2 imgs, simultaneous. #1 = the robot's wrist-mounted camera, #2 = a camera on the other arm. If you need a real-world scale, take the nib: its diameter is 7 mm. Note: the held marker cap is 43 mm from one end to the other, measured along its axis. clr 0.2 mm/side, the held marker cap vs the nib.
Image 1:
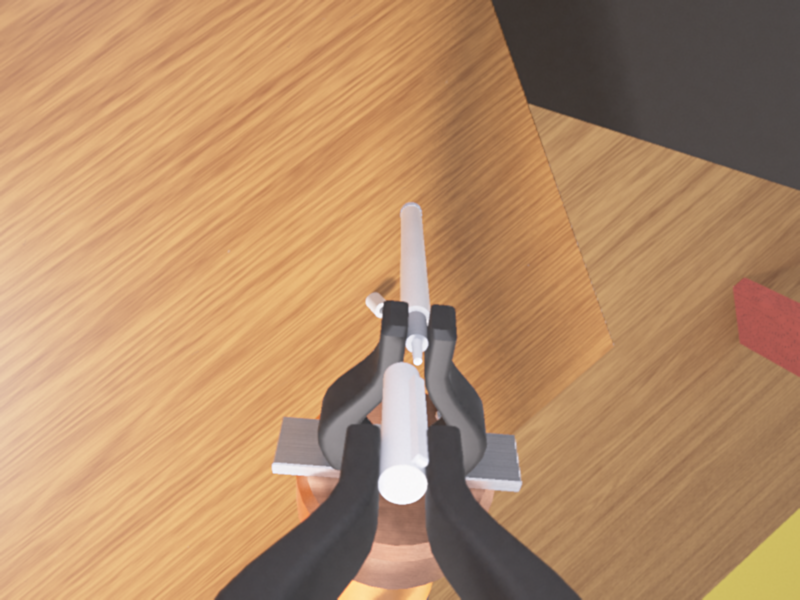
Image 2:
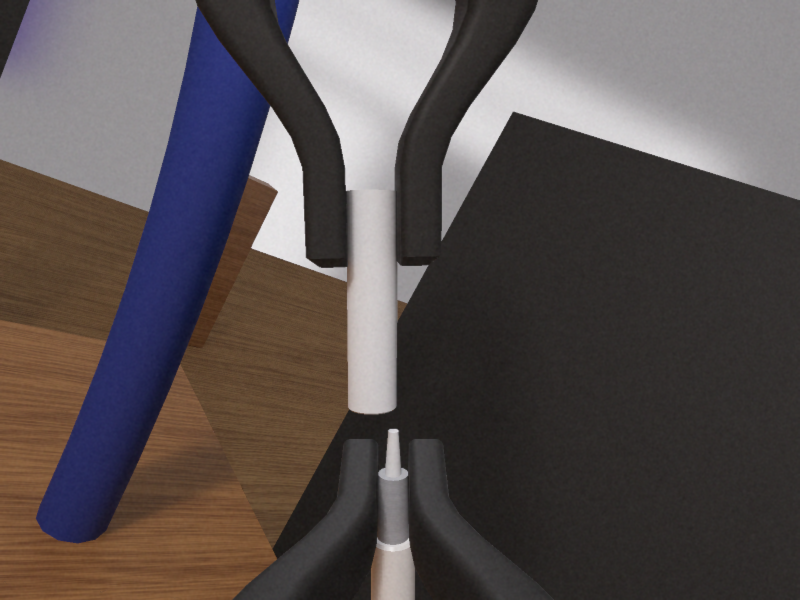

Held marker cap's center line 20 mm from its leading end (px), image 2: [371, 309]
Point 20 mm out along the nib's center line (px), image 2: [393, 337]
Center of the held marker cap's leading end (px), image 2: [372, 407]
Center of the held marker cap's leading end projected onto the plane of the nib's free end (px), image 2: [372, 434]
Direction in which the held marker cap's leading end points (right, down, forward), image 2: [0.00, 0.99, 0.12]
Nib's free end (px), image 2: [393, 430]
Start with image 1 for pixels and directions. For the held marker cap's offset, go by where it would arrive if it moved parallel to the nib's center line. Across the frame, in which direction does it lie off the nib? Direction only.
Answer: left
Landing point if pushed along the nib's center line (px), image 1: [401, 366]
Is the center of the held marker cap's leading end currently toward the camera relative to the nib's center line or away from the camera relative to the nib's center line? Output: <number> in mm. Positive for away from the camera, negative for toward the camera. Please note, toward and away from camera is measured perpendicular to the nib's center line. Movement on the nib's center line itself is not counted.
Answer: 1.5
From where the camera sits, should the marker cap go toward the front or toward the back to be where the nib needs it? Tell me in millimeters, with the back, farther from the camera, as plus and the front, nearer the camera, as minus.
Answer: -1.5 mm
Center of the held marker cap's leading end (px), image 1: [401, 377]
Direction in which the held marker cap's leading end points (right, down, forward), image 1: [0.00, -0.39, 0.92]
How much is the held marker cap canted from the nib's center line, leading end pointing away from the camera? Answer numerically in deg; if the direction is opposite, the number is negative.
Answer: 4
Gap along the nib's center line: 5.9 mm
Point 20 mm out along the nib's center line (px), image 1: [419, 404]
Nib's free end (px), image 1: [417, 361]
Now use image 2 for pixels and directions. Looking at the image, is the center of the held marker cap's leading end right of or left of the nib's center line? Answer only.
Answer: Left
